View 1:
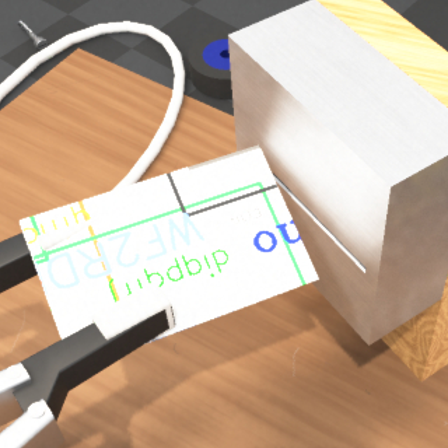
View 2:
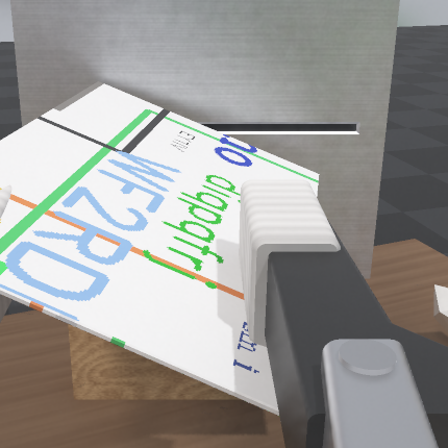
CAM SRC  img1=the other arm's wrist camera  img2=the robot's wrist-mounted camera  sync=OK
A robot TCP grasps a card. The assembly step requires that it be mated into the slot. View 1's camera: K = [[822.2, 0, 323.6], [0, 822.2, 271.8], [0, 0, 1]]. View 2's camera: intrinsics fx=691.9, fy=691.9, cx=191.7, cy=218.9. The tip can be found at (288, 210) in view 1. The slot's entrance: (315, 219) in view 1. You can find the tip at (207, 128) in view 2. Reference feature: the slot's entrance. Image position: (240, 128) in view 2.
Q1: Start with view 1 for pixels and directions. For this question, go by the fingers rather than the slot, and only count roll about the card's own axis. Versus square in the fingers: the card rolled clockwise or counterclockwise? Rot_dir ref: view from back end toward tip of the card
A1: clockwise
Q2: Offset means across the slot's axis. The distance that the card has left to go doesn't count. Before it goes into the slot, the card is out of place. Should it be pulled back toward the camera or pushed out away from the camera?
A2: Pulled back
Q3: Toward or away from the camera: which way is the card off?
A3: Away from the camera
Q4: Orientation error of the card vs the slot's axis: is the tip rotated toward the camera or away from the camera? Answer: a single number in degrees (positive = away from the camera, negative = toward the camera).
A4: -7.0
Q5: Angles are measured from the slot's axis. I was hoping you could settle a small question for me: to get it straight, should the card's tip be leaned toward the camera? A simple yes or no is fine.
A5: No
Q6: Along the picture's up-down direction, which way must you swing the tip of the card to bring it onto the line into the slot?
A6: Upward
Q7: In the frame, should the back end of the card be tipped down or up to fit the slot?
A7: down
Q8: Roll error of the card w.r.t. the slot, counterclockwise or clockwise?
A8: clockwise
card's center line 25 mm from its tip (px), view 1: (221, 233)
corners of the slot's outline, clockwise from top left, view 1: (272, 172), (363, 266), (363, 269), (272, 176)
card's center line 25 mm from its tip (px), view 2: (184, 162)
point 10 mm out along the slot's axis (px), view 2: (243, 139)
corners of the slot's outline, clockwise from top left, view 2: (126, 124), (354, 124), (353, 131), (126, 131)
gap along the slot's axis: 6 mm
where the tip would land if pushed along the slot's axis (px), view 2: (206, 122)
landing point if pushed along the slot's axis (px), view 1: (302, 202)
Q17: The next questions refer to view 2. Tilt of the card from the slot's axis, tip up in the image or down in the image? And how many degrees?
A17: 0.5° up
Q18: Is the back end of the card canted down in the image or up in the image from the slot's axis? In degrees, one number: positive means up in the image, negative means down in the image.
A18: -0.5
